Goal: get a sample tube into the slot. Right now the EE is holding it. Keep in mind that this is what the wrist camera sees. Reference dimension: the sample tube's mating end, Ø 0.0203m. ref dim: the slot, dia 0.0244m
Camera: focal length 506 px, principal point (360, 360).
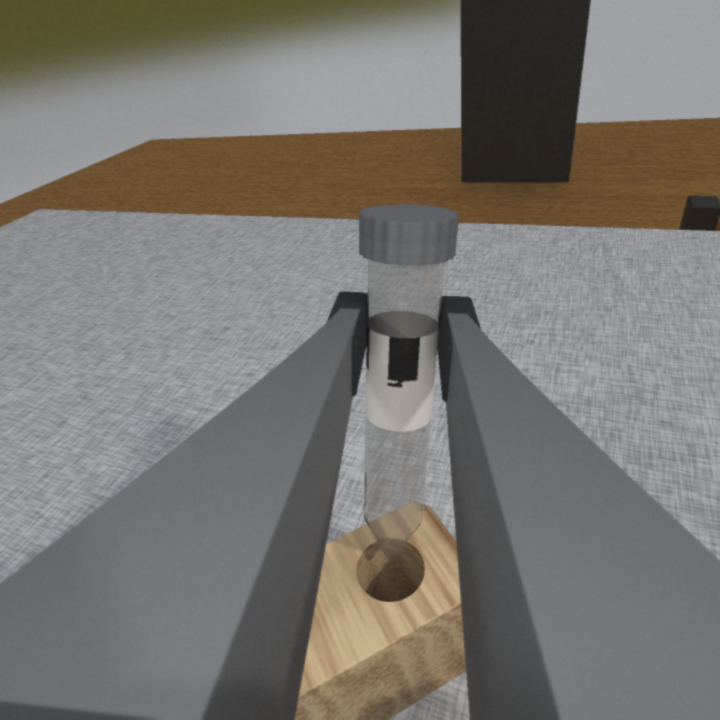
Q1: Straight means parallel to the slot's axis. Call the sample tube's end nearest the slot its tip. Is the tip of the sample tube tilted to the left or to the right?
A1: The tip is tilted to the left.
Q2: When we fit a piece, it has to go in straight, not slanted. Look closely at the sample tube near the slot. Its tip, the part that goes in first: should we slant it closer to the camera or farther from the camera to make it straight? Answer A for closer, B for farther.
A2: B
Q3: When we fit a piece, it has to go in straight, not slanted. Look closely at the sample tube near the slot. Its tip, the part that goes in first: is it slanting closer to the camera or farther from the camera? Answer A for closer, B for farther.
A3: A
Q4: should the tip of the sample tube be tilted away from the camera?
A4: yes
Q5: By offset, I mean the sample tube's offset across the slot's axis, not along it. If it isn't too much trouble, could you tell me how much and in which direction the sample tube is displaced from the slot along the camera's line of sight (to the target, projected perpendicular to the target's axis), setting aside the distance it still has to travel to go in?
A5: 4.5 mm away from the camera
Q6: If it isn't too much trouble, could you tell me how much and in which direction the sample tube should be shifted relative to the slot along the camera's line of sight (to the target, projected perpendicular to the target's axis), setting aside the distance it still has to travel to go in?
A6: 4.5 mm toward the camera
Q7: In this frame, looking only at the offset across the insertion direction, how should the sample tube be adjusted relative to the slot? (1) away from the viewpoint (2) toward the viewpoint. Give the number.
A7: 2
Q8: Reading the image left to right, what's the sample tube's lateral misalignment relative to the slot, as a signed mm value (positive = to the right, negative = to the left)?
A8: +1.1 mm
